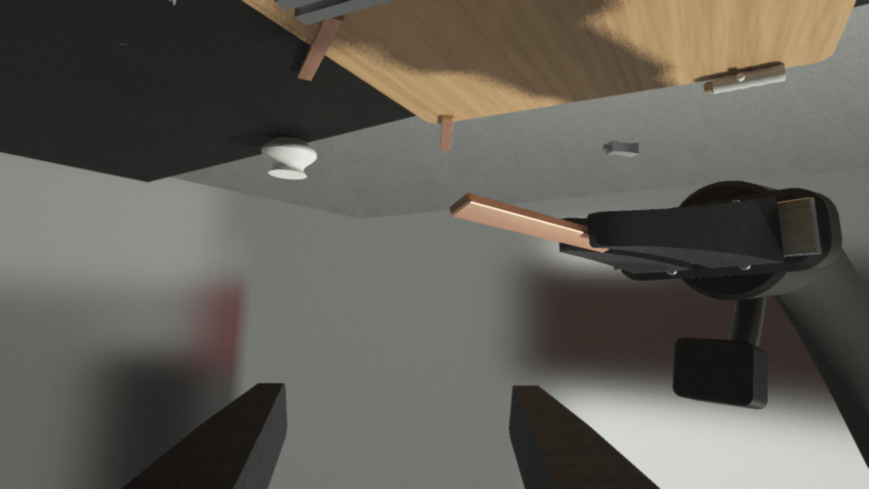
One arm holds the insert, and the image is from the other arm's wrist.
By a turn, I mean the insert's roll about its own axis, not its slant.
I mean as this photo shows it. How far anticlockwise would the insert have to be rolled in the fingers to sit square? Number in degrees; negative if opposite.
-21
